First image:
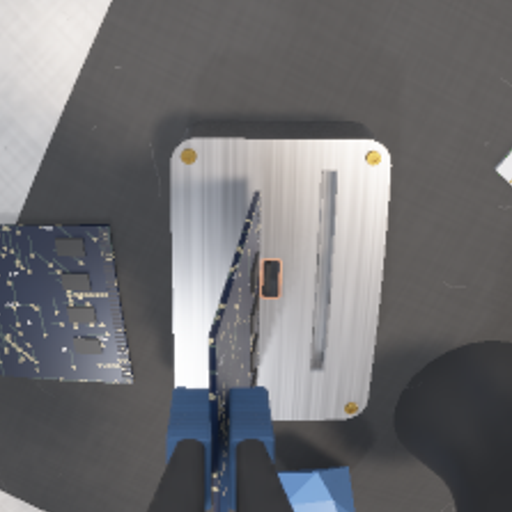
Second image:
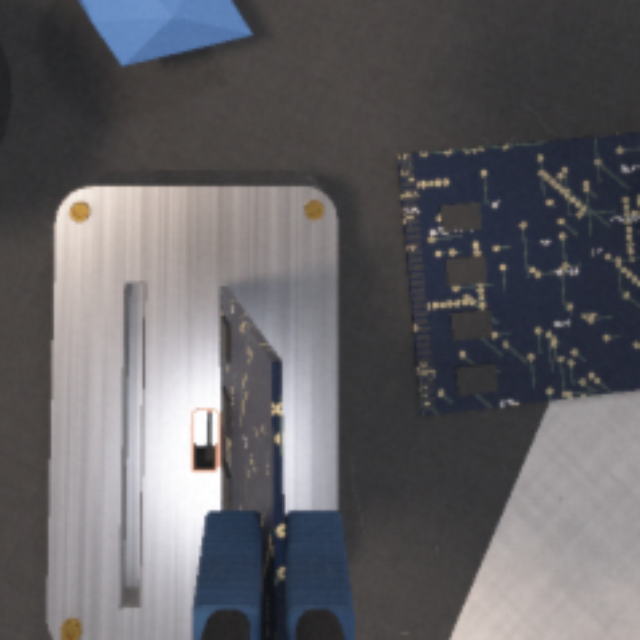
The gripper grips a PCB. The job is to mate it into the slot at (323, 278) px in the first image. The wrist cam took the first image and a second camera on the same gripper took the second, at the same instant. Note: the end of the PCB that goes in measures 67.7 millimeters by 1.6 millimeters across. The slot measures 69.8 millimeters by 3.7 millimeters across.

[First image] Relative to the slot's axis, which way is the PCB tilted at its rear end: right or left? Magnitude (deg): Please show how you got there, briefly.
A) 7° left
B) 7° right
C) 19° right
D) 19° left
Leading end at (257, 290)
50 mm back along its center line: (229, 402)
If it were straight, that would be at (253, 386)
The difference has a component of 26.7 px left
At about 4.36 px/mm, that's 26.7 / 4.36 = 6.1 mm
Its rear end leans asin(6.1 / 50) = 7° that way, so its leading end points right
So: A
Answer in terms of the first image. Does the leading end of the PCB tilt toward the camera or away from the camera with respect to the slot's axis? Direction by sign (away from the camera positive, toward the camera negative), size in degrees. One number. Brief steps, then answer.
Leading end at (257, 290)
50 mm back along its center line: (229, 402)
If it were straight, that would be at (253, 386)
The difference has a component of 16.4 px away from the camera
At about 3.32 px/mm, that's 16.4 / 3.32 = 4.9 mm
Its rear end leans asin(4.9 / 50) = 6° that way, so its leading end points toward the camera
So: -6
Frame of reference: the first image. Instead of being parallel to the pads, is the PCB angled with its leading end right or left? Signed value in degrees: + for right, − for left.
+10
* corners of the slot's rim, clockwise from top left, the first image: (323, 172), (335, 172), (322, 370), (311, 370)
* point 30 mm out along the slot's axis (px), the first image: (333, 327)
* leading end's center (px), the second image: (223, 446)
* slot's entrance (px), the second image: (132, 442)
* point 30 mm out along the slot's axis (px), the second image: (115, 518)
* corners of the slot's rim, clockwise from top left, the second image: (127, 284), (143, 284), (138, 604), (121, 605)
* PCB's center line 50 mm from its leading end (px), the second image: (260, 558)
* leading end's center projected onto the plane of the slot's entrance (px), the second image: (223, 434)
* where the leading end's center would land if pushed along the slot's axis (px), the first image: (257, 282)
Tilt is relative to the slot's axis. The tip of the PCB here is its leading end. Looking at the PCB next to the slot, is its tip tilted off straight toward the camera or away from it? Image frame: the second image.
Its tip is tilted off away from the camera.
